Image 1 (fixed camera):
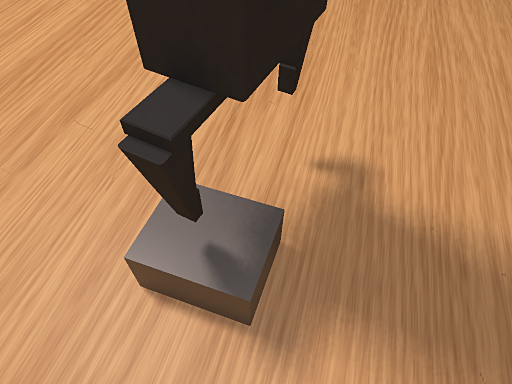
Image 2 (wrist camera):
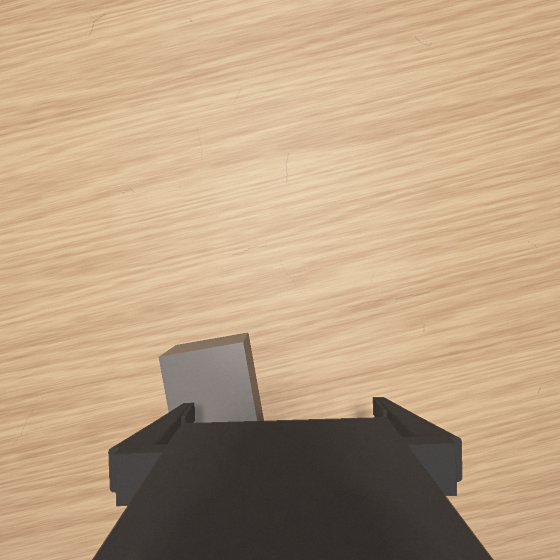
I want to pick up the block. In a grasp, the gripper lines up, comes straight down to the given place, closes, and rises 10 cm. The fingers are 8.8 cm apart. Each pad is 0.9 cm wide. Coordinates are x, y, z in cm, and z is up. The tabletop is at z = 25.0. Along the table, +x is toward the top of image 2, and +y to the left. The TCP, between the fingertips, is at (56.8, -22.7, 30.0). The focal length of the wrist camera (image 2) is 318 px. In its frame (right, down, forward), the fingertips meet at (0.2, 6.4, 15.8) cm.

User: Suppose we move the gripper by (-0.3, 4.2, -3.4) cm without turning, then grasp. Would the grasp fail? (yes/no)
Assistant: no
